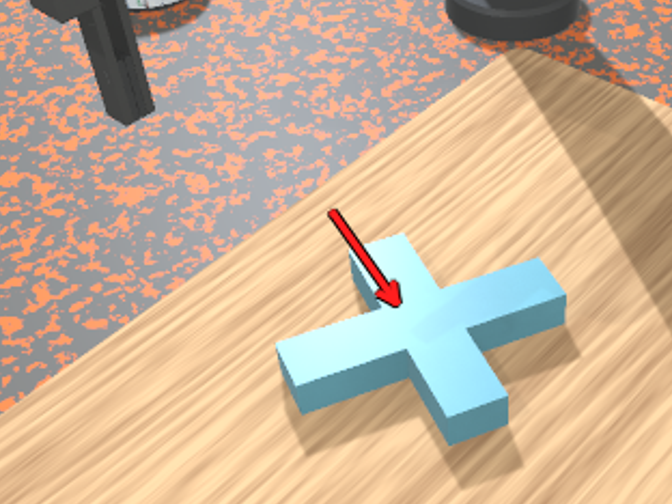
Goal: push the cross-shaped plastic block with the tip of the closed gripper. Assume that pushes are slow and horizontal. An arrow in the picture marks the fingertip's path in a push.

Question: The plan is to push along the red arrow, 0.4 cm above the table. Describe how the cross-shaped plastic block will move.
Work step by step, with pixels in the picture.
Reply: The push goes from (332, 212) to (396, 302).
In the picture, it goes mostly down.
The center of mass is at (424, 333). Projected to the push's height, it's at (425, 341).
The push's line passes through the center of mass.
Pushing down, through the center of mass, slides it with almost no turn.
Answer: It slides along with almost no turn.
